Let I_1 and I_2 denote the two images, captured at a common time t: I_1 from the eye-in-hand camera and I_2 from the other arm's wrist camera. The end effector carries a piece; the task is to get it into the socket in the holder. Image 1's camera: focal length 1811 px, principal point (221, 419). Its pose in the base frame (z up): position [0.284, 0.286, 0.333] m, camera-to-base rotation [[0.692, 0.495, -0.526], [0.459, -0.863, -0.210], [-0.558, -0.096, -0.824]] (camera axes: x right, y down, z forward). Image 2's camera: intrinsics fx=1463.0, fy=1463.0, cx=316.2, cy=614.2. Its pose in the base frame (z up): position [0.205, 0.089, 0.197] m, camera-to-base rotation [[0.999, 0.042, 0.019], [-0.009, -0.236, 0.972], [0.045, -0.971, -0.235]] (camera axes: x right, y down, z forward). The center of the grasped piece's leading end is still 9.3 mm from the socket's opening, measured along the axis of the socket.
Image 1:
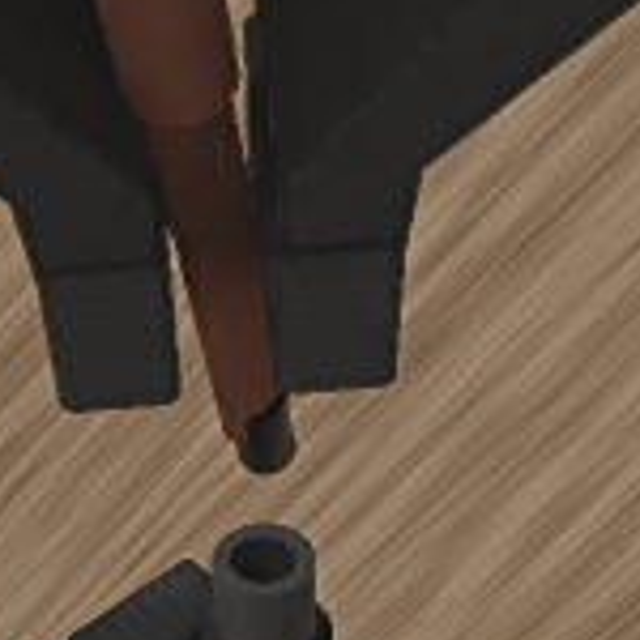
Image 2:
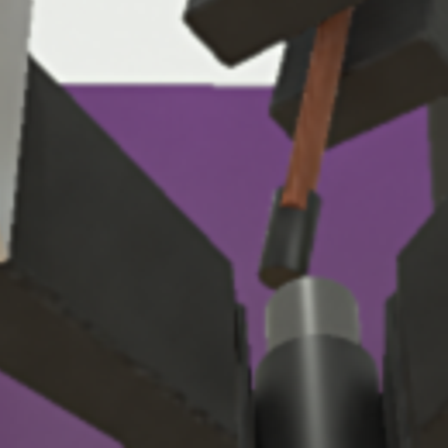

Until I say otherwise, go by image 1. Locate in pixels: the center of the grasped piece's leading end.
(266, 450)
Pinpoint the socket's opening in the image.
(263, 558)
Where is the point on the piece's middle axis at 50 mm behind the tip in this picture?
(186, 104)
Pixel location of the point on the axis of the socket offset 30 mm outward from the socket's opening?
(249, 296)
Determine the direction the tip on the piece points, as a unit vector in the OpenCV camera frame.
[0.13, 0.47, 0.87]
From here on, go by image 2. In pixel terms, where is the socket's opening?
(311, 313)
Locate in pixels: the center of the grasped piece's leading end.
(281, 279)
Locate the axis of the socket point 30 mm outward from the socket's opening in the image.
(299, 134)
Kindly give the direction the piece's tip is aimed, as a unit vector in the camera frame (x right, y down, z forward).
[-0.17, 0.93, -0.32]
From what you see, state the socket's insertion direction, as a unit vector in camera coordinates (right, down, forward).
[0.05, 0.80, -0.59]
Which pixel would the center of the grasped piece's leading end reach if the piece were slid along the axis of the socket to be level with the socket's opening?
(284, 339)
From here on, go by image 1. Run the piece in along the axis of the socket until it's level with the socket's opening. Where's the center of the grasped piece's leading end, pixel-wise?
(270, 524)
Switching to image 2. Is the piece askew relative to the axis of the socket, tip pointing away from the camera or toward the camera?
Away
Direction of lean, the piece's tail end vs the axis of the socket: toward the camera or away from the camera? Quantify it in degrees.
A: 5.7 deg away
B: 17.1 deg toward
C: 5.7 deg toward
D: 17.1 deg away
B
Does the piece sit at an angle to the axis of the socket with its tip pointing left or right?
Left
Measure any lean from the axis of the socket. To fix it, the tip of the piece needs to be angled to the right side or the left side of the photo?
It needs to be angled to the right side.
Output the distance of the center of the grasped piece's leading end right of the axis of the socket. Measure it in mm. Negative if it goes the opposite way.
-3.0
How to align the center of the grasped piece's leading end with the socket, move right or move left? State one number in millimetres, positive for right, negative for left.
3.0
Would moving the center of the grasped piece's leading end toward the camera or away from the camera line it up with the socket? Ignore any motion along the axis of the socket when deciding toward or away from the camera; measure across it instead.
Toward
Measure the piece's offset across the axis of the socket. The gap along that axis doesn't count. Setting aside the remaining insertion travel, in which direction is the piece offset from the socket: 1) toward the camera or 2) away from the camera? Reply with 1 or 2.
2
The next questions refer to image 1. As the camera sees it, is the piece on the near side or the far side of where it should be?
the far side
